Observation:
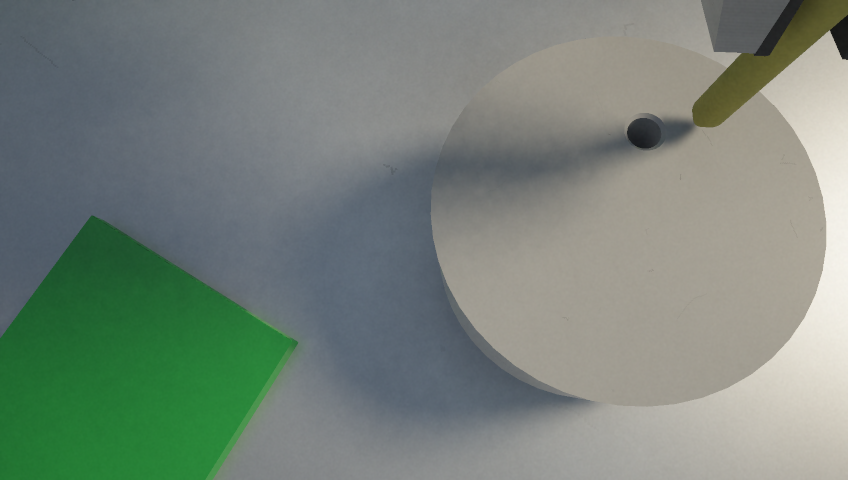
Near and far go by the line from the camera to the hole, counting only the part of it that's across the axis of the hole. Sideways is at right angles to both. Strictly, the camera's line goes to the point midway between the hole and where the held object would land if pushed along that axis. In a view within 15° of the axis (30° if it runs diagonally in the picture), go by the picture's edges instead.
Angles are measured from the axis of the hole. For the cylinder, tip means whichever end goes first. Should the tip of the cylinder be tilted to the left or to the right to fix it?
The tip should be tilted to the right.
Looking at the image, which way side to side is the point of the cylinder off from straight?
Left
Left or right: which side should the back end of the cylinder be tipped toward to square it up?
Left
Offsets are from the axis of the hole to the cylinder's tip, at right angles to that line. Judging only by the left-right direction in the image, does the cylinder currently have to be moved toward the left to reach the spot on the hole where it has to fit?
Yes
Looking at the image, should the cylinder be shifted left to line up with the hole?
Yes
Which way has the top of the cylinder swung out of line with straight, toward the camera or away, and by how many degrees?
Toward the camera, 2.4°
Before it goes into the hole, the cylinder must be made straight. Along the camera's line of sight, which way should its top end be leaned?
Away from the camera
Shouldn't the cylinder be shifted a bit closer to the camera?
Yes
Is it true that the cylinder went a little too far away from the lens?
Yes
